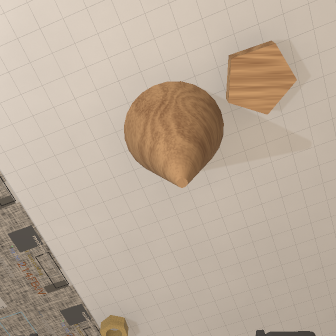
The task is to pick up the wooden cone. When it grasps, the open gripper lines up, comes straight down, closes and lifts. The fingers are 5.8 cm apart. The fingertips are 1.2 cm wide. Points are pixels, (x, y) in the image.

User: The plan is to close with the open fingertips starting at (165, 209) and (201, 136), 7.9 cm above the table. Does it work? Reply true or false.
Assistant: true
